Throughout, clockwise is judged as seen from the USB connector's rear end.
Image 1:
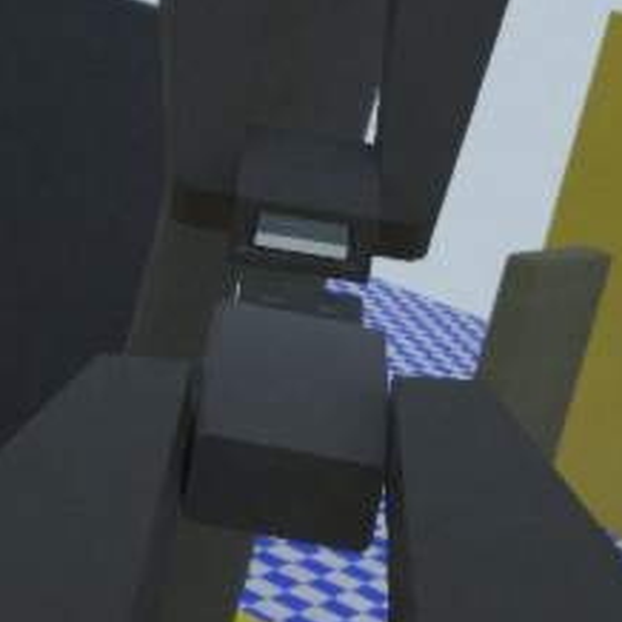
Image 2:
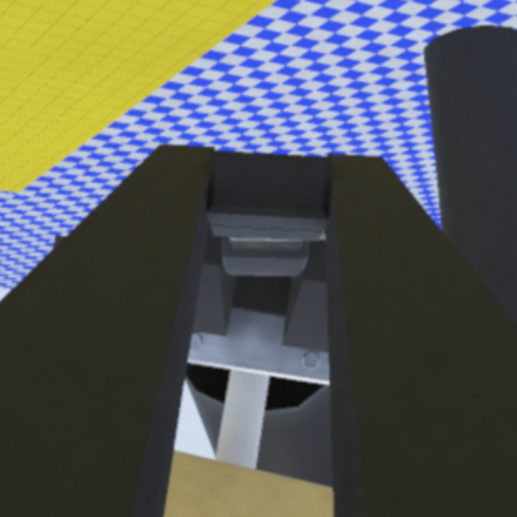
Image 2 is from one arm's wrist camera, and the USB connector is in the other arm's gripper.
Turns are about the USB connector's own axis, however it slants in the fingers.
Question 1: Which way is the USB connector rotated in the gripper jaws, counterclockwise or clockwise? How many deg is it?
7° clockwise
